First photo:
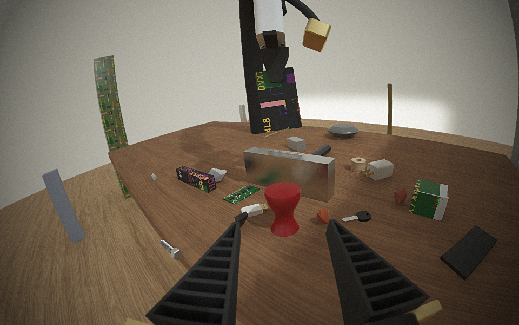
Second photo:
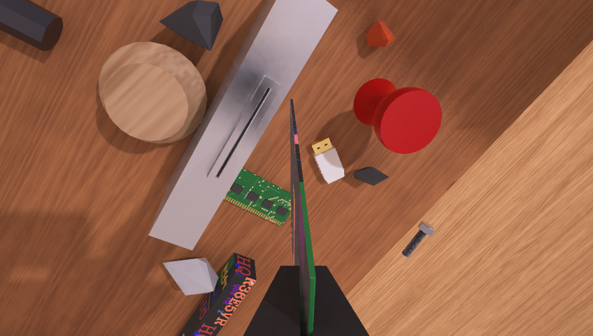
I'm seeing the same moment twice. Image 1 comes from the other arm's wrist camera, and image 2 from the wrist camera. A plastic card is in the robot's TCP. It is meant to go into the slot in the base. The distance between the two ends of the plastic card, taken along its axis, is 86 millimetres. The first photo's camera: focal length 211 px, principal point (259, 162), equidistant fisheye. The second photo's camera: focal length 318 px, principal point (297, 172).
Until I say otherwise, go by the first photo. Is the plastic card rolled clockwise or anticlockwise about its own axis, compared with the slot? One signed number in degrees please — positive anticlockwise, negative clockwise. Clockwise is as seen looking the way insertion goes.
33

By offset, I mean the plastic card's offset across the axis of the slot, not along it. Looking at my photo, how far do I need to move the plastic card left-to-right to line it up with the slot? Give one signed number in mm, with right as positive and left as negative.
+0.8 mm

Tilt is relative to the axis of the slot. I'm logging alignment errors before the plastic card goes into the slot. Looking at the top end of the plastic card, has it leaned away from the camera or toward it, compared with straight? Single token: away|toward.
away

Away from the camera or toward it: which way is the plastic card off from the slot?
toward

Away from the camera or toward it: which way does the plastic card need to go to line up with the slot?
away

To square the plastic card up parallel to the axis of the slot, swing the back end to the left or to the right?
right

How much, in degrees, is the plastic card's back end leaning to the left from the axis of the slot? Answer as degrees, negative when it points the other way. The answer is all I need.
3
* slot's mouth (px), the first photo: (285, 151)
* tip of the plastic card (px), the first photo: (282, 129)
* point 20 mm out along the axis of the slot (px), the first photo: (284, 139)
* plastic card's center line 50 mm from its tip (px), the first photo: (277, 94)
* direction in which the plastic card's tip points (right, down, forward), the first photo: [0.15, 0.97, 0.20]
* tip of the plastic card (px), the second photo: (291, 163)
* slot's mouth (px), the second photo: (242, 134)
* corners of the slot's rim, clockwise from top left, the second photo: (267, 89), (269, 91), (219, 176), (217, 175)
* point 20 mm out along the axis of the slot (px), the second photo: (243, 149)
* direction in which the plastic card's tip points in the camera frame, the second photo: [-0.05, -0.49, 0.87]
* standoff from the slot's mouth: 38.3 mm
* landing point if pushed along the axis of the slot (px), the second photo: (279, 133)
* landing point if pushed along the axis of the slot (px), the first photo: (284, 155)

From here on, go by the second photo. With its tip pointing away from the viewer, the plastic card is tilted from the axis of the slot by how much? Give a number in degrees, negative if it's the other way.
-2
